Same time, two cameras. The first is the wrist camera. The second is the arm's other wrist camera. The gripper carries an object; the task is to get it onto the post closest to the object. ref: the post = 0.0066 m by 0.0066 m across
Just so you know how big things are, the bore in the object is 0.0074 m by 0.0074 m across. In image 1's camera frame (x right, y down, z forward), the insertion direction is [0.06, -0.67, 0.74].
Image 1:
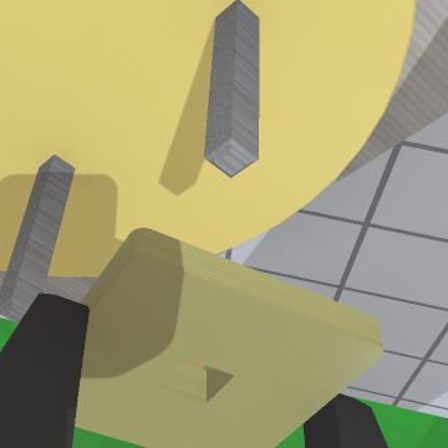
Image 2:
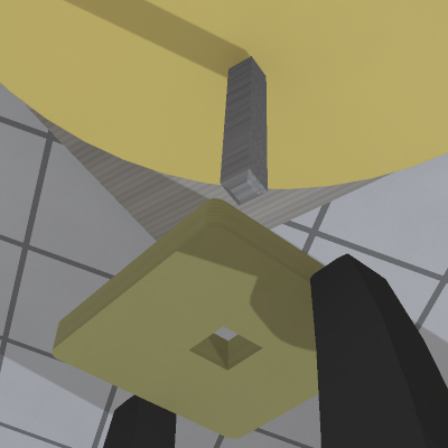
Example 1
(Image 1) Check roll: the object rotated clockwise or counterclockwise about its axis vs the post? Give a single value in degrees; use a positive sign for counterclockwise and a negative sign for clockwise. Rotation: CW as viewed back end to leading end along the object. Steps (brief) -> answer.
Across its leading end, its midline runs from (75, 307) to (305, 386)
Matched to the post, that would run from (93, 289) to (284, 400)
So it's rolled about 14° counterclockwise
Final answer: 14
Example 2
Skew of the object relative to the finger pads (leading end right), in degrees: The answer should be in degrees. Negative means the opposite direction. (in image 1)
0
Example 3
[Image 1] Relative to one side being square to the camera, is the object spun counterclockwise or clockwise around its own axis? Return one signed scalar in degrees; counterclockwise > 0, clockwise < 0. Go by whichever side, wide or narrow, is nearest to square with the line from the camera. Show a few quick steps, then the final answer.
Across its leading end, its midline runs from (75, 307) to (305, 386)
Square to the camera, that would run from (64, 348) to (327, 350)
So it's rolled about 29° clockwise
Final answer: -29
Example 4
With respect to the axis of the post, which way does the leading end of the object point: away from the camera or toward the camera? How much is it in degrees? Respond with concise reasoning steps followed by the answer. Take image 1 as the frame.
If it were straight, the object would be seen about 56° from end-on
It's seen about 54° from end-on
Its back end leans 56 - 54 = 2° toward the camera, so its leading end points away from the camera
Final answer: 2 degrees away
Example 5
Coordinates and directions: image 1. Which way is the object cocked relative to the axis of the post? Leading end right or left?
Left
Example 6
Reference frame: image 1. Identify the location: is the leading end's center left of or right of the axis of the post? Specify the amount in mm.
3.5 mm left
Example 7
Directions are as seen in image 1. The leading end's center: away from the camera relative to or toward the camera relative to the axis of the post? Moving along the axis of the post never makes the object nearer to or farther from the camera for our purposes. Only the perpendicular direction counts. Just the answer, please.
Away
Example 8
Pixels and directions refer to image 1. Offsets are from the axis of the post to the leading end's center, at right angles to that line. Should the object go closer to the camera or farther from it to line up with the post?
Closer
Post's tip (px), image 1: (230, 164)
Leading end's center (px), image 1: (196, 349)
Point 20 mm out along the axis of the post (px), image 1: (226, 255)
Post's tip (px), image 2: (243, 192)
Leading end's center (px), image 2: (226, 319)
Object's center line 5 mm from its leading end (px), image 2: (225, 348)
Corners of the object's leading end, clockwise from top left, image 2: (53, 324), (214, 192), (401, 314), (234, 412)
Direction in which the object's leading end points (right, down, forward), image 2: [0.00, -0.64, 0.77]
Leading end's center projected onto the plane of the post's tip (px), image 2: (233, 174)
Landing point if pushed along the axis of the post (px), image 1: (209, 175)
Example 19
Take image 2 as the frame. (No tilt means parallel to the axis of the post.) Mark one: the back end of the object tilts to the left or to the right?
right
